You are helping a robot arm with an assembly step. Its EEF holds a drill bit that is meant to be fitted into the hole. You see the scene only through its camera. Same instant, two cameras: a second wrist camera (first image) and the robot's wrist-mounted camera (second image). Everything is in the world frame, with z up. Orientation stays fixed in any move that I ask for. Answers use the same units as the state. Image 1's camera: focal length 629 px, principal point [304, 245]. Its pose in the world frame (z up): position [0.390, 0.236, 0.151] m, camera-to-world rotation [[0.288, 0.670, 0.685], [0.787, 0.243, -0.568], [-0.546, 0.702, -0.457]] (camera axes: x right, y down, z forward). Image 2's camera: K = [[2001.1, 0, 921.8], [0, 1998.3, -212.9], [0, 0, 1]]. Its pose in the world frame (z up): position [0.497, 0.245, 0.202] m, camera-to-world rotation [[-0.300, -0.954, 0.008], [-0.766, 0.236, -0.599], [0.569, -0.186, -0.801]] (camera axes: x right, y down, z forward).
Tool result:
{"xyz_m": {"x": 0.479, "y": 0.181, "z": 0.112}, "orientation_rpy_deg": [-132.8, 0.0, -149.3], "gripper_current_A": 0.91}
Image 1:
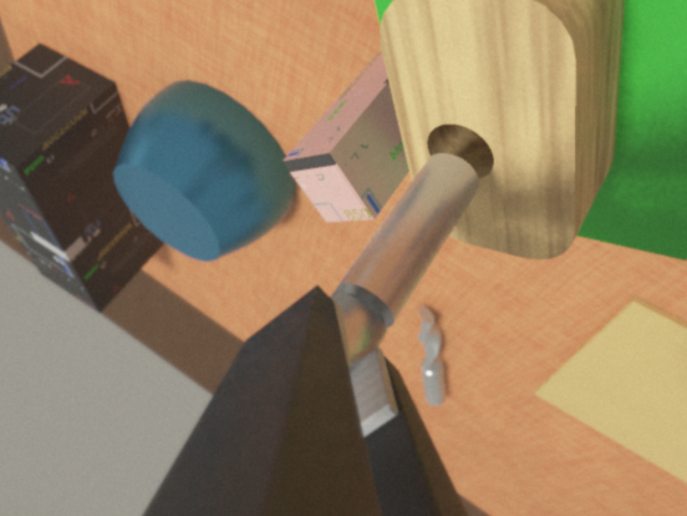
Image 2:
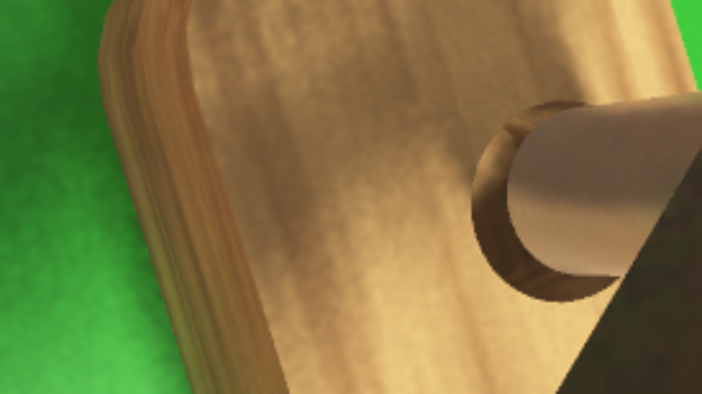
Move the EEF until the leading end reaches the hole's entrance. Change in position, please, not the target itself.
{"x": -0.001, "y": -0.001, "z": -0.005}
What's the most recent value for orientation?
[-132.8, 0.0, -149.3]
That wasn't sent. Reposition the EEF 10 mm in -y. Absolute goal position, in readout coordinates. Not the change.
{"x": 0.479, "y": 0.171, "z": 0.112}
